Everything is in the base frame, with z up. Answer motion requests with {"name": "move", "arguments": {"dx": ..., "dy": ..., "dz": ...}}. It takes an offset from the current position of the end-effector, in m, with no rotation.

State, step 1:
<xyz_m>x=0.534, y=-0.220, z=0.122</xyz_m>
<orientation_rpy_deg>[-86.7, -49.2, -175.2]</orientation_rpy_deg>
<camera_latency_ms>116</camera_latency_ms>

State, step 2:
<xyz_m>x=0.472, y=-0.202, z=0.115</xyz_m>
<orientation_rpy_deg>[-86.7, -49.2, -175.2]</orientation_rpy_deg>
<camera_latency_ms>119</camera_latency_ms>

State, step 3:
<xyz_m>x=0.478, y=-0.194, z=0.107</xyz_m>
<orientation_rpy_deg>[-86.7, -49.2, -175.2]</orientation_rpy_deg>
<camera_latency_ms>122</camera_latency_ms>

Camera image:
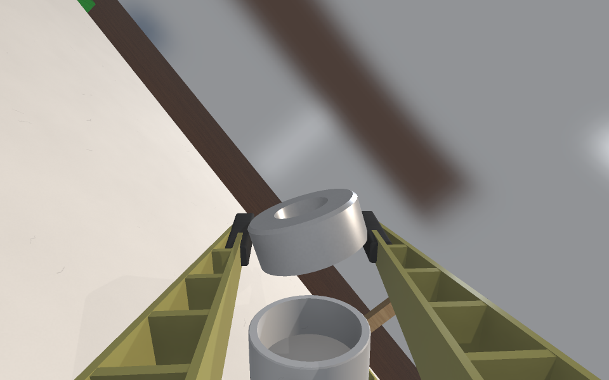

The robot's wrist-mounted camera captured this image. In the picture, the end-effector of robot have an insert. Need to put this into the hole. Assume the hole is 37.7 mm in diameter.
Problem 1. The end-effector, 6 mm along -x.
{"name": "move", "arguments": {"dx": -0.006, "dy": 0.000, "dz": 0.000}}
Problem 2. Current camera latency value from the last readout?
122 ms
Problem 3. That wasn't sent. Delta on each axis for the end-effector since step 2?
x=0.006, y=0.008, z=-0.008
